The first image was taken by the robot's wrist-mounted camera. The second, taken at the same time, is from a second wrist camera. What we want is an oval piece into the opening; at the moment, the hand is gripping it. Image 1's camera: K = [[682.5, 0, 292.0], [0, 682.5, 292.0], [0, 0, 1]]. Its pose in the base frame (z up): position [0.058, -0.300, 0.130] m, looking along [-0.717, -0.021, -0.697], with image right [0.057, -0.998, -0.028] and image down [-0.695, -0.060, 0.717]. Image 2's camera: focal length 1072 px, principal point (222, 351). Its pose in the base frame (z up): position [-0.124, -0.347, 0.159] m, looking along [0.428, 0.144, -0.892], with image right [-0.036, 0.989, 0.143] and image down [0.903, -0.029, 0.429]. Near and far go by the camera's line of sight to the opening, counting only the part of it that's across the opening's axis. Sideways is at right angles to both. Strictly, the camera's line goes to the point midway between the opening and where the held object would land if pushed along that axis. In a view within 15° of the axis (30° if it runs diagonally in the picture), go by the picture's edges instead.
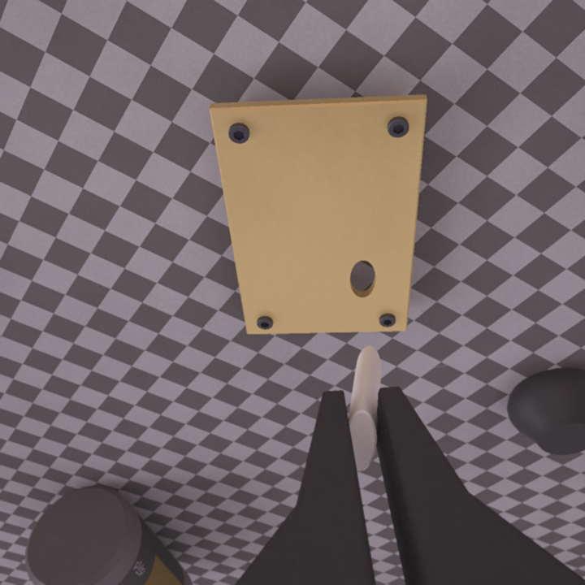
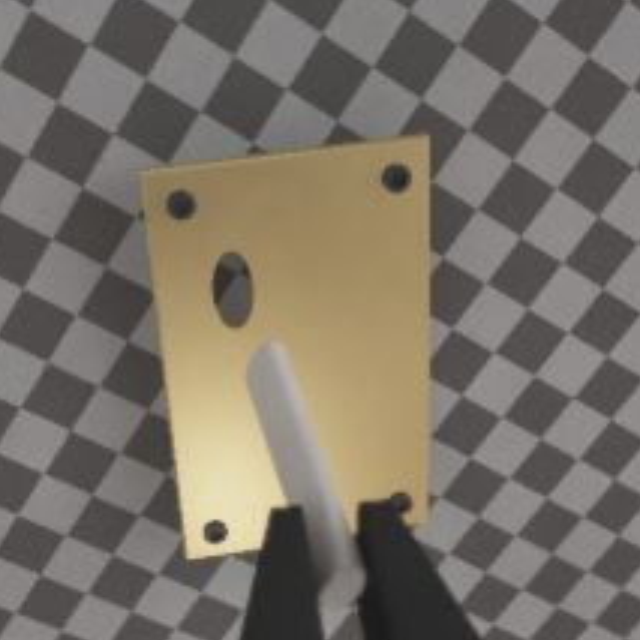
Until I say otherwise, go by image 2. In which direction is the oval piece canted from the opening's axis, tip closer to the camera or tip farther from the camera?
closer
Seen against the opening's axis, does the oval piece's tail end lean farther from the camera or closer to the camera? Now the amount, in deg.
farther, 29.5 deg
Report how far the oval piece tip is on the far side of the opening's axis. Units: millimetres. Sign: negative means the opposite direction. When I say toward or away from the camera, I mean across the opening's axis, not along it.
-0.7
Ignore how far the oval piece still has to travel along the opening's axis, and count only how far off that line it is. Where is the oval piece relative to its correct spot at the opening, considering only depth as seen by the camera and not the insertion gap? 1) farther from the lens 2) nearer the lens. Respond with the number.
2
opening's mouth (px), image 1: (362, 279)
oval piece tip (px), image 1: (368, 370)
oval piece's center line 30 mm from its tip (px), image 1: (361, 436)
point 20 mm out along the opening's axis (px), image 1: (366, 340)
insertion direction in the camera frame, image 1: [0.03, -0.72, 0.70]
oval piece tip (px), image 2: (265, 367)
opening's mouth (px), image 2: (233, 290)
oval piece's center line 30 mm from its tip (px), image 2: (337, 575)
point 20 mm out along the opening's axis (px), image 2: (255, 345)
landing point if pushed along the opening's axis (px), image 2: (232, 286)
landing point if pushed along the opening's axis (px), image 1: (362, 281)
